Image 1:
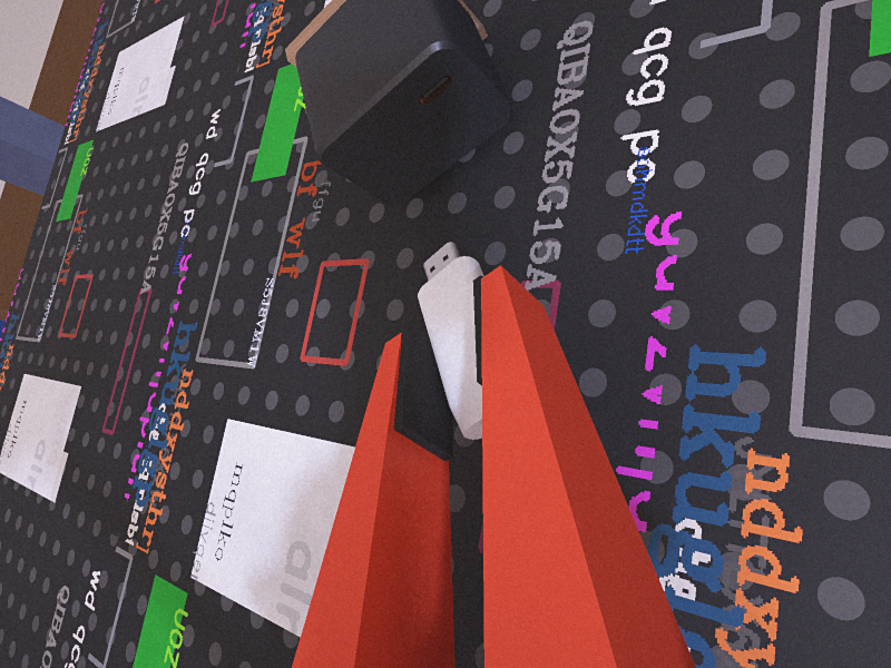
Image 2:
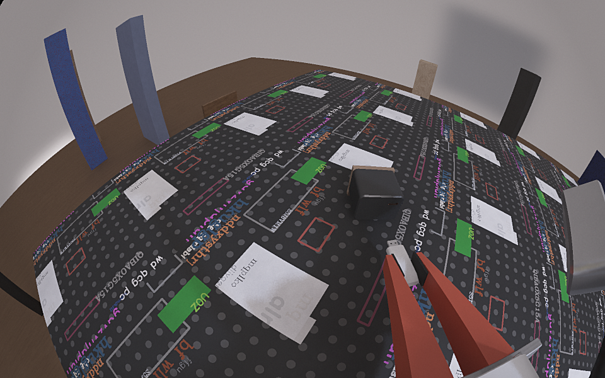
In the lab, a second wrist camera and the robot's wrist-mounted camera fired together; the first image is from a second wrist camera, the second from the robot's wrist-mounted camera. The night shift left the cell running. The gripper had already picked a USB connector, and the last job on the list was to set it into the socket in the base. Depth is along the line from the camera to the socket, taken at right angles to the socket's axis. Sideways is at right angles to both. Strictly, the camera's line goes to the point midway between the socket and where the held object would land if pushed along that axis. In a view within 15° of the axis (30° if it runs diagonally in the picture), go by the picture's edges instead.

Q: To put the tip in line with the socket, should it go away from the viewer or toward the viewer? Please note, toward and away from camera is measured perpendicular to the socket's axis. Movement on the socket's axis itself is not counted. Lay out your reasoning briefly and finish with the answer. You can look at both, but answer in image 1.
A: Image 1: tip at (439, 254), socket at (436, 89)
Image 2: tip at (391, 241), socket at (393, 203)
Let g be the gap along the axis, d the offset away from image 1's camera, and s the offset to the right in image 1
s ≈ -10.9 mm
In image 1 it looks 28.8 mm out along the axis: 0.66 g + 0.75 d + 0.04 s = 28.8
In image 2 it looks -10.2 mm across the axis (right is positive): -0.83 d + 0.56 s = -10.2
Solving: g = 38.7 mm, d = 4.9 mm
Answer: toward

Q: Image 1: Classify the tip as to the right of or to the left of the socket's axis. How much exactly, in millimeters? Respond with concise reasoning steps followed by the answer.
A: Tip at (439, 254), socket at (436, 89)
Gap along the axis ≈ 38.9 mm
Pushed straight in, it lands at (397, 122)
Its miss has a component of 47.9 px to the left
Scale that way ≈ 4.38 px/mm
Offset = 47.9 / 4.38 = 10.9 mm
Answer: left, 10.9 mm

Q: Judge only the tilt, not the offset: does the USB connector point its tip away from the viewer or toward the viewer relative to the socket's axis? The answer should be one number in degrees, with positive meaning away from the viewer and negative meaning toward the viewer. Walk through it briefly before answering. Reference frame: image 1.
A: Tip at (439, 254)
20 mm back along its center line: (464, 329)
If it were straight, that would be at (466, 339)
The difference has a component of 8.2 px toward the viewer
At about 2.41 px/mm, that's 8.2 / 2.41 = 3.4 mm
Its rear end leans asin(3.4 / 20) = 10° that way, so its tip points away from the viewer
Answer: +10
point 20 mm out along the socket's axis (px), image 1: (460, 153)
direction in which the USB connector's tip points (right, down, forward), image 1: [-0.25, -0.76, 0.60]
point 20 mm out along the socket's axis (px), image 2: (399, 221)
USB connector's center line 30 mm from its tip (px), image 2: (405, 273)
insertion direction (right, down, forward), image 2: [0.00, -0.70, 0.71]
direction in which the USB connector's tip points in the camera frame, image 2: [-0.10, -0.59, 0.80]
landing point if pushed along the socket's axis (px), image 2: (380, 203)
